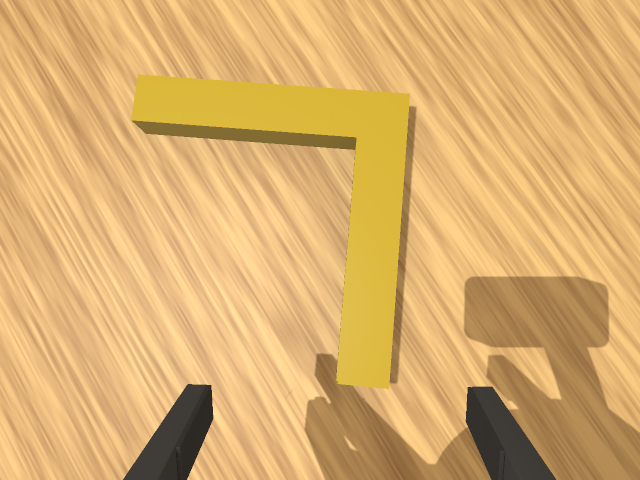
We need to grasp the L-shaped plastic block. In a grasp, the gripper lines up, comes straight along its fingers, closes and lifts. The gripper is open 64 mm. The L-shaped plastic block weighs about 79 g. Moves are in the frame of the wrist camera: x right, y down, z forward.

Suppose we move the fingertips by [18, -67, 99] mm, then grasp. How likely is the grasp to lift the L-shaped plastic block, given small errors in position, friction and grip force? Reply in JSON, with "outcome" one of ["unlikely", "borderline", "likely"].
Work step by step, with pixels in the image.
Open fingertips: [298, 182] and [442, 181]
Their height above the table: 10 mm
Way in: clear.
The fingers overlap it by 10 mm from their tips.
Width at the pads: 22 mm
Once gripped, the pads press on it about 5° from head-on.
Weight: about 79 g
Center of mass: [316, 180]
The pads can hold that.
Answer: {"outcome": "likely"}
